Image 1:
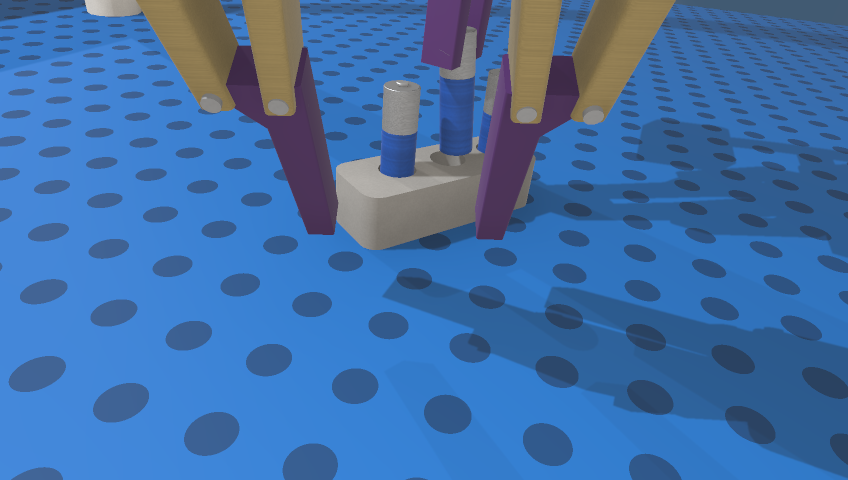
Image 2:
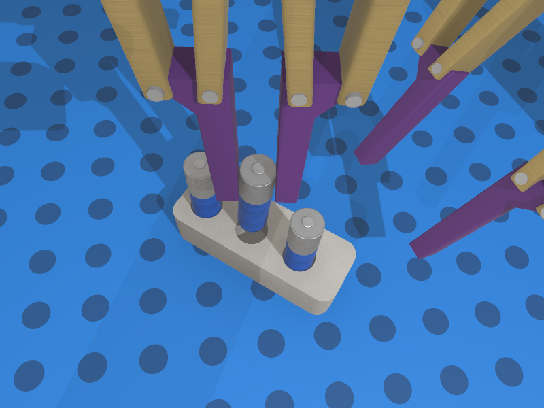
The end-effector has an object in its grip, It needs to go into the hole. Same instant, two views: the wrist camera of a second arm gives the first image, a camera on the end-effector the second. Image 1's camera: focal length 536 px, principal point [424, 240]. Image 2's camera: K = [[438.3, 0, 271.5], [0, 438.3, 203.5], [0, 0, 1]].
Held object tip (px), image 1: [455, 149]
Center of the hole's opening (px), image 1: [447, 158]
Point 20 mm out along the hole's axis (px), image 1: [452, 114]
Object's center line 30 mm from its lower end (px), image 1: [457, 80]
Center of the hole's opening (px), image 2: [251, 229]
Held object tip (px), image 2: [252, 218]
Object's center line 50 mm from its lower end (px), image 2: [258, 169]
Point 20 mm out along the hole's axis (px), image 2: [251, 210]
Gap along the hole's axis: 5.0 mm
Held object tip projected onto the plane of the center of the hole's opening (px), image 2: [252, 223]
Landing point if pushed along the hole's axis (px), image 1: [454, 160]
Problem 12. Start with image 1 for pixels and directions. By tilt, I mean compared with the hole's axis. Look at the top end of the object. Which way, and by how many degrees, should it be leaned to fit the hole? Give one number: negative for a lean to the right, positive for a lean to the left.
-5°
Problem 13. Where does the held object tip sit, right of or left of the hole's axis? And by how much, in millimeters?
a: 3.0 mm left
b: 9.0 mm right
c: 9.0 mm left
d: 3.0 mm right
d
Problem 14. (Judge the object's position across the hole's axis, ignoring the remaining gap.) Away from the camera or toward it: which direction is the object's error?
Toward the camera.
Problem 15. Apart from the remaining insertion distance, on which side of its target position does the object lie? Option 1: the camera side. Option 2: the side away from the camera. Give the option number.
1
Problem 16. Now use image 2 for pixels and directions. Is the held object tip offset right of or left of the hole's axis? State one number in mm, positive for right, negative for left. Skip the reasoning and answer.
0.3
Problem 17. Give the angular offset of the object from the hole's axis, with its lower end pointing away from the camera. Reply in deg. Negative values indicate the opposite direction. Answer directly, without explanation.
5
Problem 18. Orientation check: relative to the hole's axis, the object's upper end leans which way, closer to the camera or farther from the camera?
Closer
